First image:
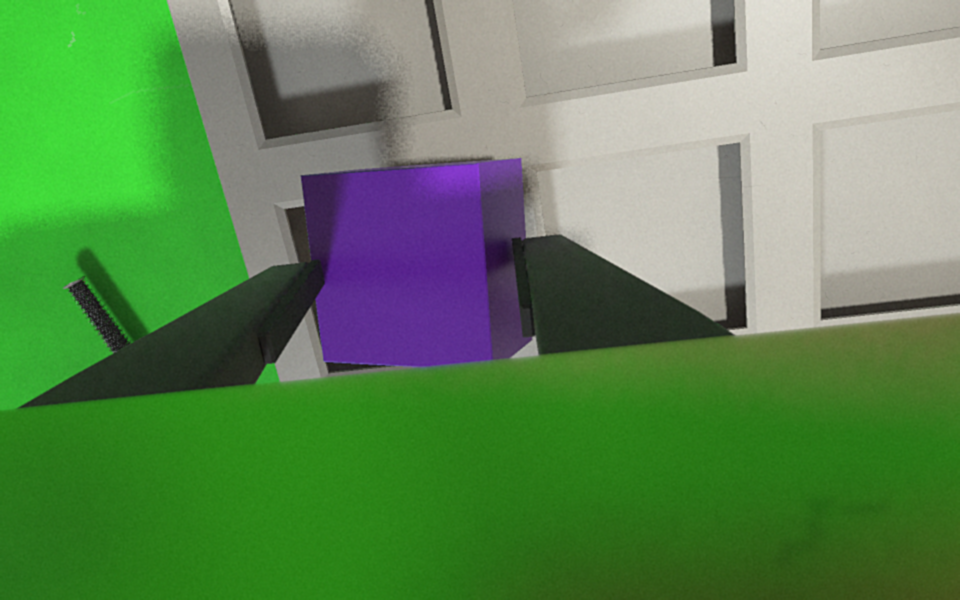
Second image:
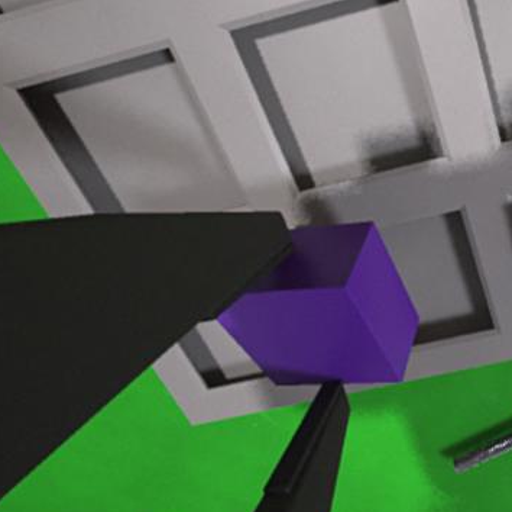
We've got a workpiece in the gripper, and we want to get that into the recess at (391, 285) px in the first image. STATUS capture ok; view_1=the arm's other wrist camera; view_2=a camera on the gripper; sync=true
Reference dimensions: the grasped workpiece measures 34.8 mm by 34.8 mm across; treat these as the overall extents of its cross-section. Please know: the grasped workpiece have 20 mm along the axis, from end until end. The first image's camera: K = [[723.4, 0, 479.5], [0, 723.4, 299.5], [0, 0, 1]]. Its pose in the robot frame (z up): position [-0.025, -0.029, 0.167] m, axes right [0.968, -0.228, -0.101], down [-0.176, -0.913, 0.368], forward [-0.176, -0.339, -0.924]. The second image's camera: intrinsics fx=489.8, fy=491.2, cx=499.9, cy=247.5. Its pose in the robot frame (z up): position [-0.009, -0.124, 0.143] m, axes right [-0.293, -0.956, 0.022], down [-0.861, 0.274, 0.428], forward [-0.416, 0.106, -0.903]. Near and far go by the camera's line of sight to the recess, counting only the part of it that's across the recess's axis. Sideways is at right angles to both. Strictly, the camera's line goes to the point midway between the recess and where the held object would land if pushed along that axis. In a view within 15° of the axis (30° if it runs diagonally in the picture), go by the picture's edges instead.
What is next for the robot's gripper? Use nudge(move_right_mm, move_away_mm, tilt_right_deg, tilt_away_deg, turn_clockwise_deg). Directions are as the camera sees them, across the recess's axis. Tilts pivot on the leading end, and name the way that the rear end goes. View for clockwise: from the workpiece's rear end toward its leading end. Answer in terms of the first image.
nudge(-6.6, 20.4, 19, -2, -3)

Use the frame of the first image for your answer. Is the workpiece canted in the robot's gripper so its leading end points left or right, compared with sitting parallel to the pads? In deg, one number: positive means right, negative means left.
22
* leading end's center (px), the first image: (445, 252)
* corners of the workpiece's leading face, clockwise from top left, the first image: (361, 168), (521, 157), (532, 339), (378, 333)
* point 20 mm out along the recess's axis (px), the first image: (370, 319)
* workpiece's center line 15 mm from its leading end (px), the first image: (408, 265)
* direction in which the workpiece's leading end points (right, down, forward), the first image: [0.39, -0.22, 0.89]
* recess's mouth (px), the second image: (411, 289)
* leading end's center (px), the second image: (335, 278)
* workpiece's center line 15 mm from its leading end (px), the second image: (314, 324)
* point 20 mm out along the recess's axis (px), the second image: (401, 326)
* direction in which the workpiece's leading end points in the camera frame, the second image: [0.09, -0.68, 0.72]
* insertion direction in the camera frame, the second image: [-0.02, -0.43, 0.90]
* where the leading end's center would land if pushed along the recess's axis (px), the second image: (354, 246)
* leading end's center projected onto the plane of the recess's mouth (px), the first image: (457, 226)

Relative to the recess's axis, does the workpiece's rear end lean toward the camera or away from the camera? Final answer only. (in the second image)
away

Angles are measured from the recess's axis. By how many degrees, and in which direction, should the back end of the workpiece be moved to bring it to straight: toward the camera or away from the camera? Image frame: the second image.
19°, toward the camera

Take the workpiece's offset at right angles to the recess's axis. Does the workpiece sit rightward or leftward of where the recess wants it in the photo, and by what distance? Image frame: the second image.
Leftward, 20.4 mm
